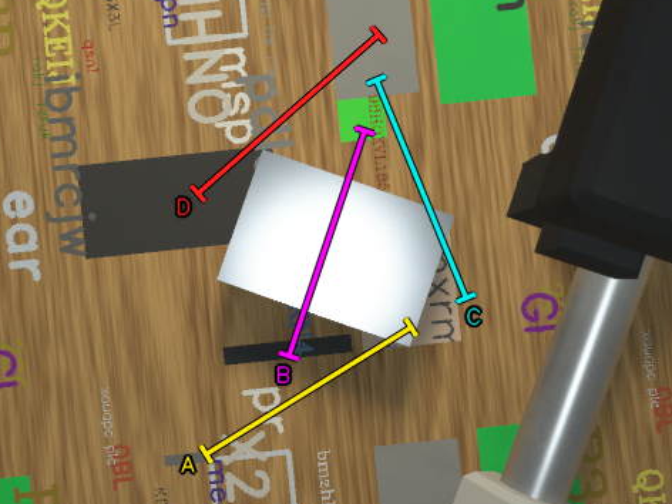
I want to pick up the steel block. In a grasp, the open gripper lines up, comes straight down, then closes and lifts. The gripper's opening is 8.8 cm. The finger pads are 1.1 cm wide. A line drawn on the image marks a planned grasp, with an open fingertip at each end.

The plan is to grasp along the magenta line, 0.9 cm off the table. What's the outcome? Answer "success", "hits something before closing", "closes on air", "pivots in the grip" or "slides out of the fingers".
success
